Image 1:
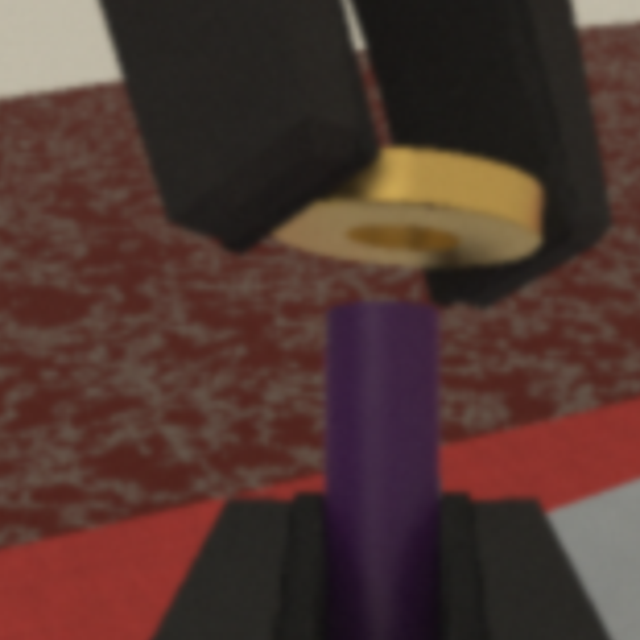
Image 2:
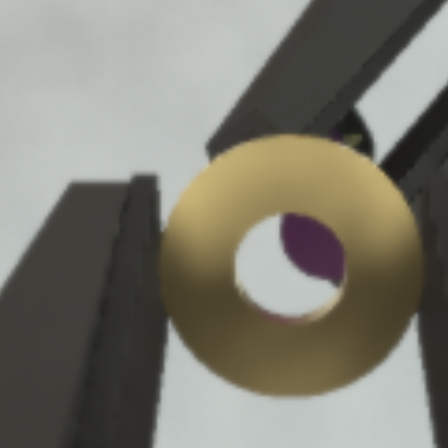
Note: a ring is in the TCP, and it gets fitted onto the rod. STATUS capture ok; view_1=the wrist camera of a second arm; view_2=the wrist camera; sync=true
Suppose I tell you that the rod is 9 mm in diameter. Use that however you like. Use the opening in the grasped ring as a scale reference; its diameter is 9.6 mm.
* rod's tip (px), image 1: (382, 313)
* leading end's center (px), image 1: (403, 238)
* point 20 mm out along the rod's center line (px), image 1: (382, 75)
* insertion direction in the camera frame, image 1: [0.00, 0.99, -0.15]
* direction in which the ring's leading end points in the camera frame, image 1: [-0.06, 0.99, -0.11]
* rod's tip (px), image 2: (328, 232)
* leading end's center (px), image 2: (291, 261)
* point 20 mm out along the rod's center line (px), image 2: (339, 284)
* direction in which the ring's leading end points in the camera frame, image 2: [0.00, -0.04, 1.00]
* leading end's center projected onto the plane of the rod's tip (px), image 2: (290, 244)
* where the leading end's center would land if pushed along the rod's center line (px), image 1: (403, 322)
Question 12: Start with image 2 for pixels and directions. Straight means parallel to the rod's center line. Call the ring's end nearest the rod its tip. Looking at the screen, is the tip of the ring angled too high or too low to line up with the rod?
Too low
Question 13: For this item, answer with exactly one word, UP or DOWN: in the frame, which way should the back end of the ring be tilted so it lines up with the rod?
DOWN
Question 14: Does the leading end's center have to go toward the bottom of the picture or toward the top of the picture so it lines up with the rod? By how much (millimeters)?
up, 1.1 mm
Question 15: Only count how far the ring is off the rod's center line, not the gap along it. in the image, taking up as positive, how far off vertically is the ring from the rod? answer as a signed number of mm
-1.1 mm
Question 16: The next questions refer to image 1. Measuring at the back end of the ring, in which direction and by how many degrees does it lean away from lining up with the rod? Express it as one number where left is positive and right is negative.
-4°
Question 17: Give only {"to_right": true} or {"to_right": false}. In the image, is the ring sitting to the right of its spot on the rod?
{"to_right": true}
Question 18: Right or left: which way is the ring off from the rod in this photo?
It's off to the right.
